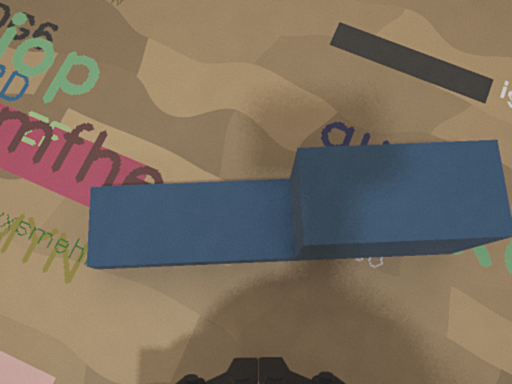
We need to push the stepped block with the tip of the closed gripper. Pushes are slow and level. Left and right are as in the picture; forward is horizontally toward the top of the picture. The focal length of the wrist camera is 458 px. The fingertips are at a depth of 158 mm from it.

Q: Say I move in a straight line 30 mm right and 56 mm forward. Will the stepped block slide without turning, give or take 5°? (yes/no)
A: yes

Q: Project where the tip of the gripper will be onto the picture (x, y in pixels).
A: (338, 216)
